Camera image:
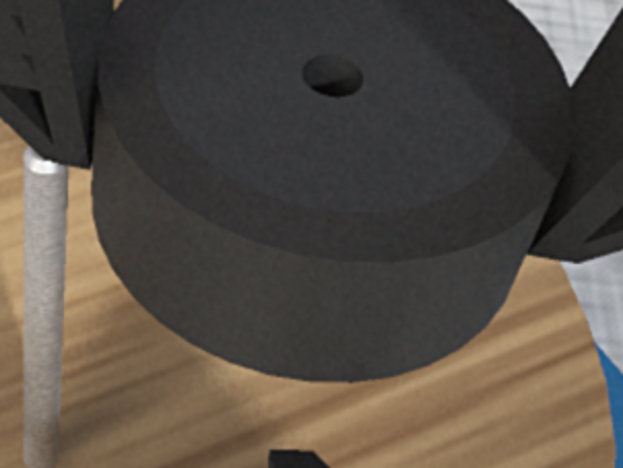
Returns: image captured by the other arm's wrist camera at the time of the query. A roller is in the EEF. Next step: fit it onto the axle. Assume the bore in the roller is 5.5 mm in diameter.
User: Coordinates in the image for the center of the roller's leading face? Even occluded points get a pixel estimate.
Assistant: [302, 206]
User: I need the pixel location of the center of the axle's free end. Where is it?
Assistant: [46, 150]
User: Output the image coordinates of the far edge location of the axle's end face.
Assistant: [48, 140]
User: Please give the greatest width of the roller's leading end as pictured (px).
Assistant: 433
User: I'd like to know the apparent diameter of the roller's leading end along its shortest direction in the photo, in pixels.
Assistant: 319
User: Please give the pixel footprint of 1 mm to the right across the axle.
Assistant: 9.7
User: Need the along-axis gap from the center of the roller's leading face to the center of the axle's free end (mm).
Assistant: 0.3
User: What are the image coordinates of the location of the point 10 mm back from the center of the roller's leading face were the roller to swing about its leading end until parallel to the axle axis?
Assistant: [318, 137]
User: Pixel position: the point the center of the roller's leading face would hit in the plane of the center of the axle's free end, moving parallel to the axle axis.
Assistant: [301, 208]
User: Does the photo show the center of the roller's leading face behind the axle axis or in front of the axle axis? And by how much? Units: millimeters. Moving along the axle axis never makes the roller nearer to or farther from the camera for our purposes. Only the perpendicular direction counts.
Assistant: 3.5 mm in front
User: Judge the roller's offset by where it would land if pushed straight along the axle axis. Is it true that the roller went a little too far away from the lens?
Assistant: No
